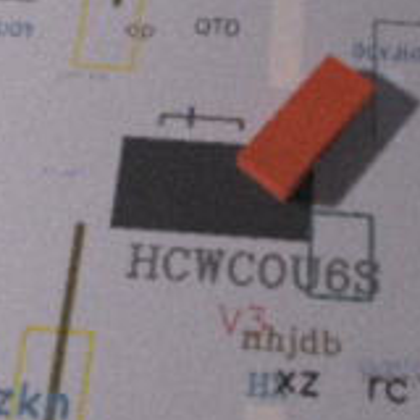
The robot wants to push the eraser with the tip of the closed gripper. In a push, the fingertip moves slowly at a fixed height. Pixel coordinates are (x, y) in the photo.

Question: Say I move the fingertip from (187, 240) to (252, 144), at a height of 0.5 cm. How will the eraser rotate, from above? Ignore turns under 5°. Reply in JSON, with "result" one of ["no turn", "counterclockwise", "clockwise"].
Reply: {"result": "clockwise"}

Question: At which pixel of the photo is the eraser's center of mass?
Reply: (307, 125)

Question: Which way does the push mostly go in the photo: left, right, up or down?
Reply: up
